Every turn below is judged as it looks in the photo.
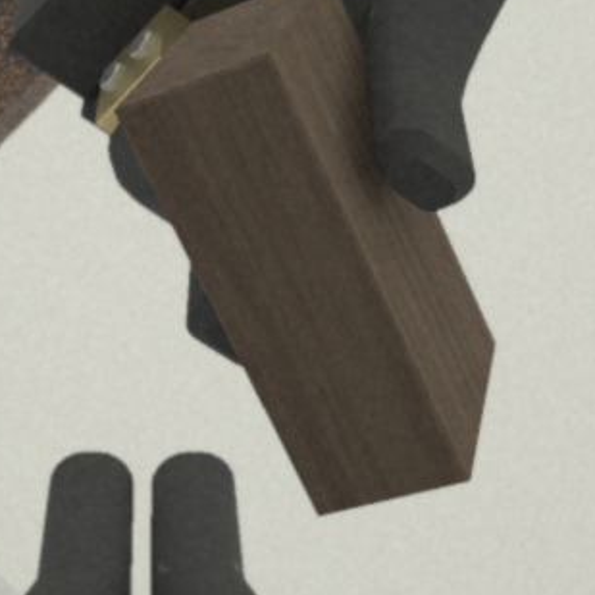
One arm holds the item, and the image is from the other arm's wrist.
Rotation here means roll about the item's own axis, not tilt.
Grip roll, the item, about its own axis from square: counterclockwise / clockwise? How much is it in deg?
Clockwise, 23 degrees
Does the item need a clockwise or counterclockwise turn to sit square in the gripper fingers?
Counterclockwise
